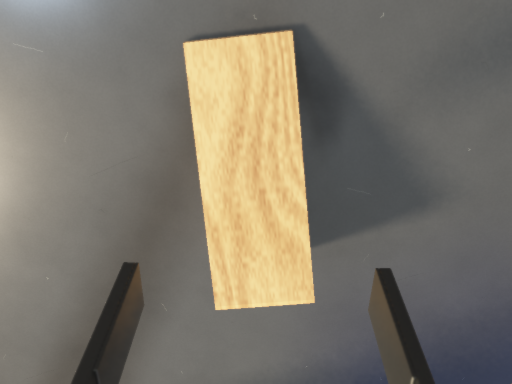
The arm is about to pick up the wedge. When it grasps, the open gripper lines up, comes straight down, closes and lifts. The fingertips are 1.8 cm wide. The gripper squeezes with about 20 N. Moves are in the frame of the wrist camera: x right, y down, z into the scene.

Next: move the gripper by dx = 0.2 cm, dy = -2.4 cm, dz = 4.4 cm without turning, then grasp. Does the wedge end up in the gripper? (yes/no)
yes

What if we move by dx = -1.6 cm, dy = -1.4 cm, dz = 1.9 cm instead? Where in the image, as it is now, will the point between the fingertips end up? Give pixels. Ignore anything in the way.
(214, 239)

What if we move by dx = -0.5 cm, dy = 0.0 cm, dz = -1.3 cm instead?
(240, 295)
